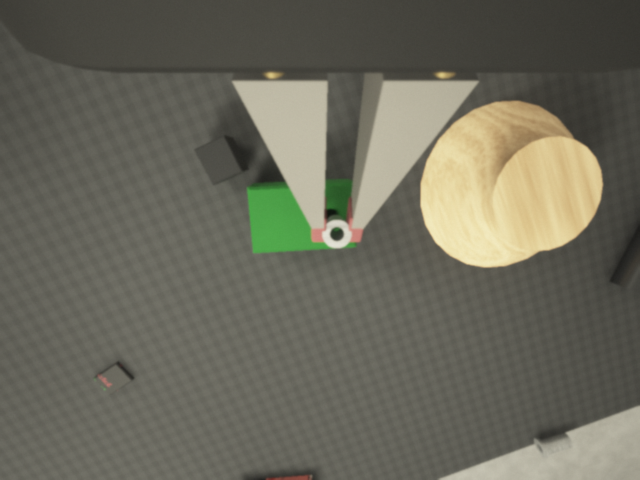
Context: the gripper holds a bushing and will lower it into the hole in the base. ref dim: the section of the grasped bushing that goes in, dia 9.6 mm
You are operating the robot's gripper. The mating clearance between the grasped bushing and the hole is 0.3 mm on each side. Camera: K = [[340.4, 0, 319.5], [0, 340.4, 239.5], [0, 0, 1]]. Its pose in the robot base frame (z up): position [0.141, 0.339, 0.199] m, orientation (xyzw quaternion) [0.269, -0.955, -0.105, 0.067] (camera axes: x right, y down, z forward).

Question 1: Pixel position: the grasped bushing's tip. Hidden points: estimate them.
[335, 224]

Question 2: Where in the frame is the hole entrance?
[330, 218]

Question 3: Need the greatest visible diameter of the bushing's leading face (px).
19

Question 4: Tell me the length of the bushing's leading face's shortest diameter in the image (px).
18

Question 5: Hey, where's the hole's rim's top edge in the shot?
[330, 208]

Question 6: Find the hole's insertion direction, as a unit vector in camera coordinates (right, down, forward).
[-0.07, -0.24, 0.97]

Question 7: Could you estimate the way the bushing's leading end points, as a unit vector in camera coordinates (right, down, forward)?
[0.02, -0.25, 0.97]

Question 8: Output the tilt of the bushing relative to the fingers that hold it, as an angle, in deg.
43.2

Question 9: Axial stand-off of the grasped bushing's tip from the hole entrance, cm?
Hard to tell from nearly end-on: about 0 to 1.4 cm. A side view would settle it.

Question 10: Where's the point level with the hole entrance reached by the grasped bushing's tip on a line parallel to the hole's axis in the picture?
[335, 223]

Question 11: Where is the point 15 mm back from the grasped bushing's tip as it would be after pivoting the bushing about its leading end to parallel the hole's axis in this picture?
[339, 230]

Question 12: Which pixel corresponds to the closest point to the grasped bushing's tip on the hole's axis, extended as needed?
[330, 219]

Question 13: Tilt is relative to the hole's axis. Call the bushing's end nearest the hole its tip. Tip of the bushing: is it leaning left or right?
Right.

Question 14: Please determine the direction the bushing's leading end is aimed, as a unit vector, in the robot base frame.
[-0.07, -0.06, -1.00]

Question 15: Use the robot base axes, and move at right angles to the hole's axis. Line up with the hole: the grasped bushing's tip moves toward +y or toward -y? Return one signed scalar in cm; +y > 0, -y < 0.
-0.1

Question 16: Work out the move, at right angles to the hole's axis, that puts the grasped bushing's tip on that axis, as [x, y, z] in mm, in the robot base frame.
[3.3, -0.7, 0.0]

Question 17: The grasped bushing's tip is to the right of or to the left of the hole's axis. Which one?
Right

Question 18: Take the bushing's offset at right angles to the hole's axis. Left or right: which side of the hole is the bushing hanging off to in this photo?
right

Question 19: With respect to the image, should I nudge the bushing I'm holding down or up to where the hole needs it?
up

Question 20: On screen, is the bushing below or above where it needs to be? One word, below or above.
below
